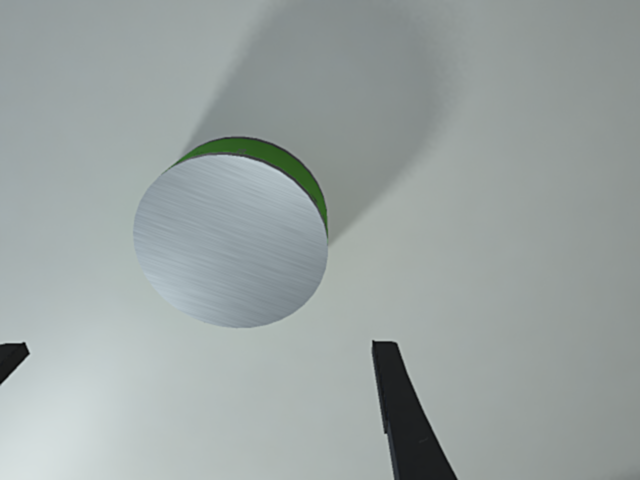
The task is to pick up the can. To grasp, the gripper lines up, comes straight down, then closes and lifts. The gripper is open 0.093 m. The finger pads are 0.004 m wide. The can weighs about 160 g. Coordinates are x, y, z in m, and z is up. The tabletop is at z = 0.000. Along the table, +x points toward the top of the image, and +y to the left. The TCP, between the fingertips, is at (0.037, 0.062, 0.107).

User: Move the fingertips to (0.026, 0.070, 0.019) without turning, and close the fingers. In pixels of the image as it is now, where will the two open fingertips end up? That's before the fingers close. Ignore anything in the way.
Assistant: (139, 241) and (333, 239)

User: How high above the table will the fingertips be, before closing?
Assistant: 0.019 m

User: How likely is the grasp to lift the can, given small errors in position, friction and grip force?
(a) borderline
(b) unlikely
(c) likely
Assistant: c

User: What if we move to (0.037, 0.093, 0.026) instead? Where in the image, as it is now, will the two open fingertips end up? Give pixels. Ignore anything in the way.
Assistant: (75, 225) and (282, 224)

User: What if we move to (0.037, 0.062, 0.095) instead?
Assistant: (53, 321) and (367, 319)

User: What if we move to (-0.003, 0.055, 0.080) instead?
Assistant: (126, 382) and (375, 381)

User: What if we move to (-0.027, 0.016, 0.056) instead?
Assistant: (247, 381) and (453, 380)

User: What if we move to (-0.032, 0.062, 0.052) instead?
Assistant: (151, 381) and (350, 381)

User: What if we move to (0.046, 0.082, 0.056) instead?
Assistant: (54, 236) and (302, 234)

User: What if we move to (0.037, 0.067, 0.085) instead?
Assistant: (56, 300) and (346, 298)
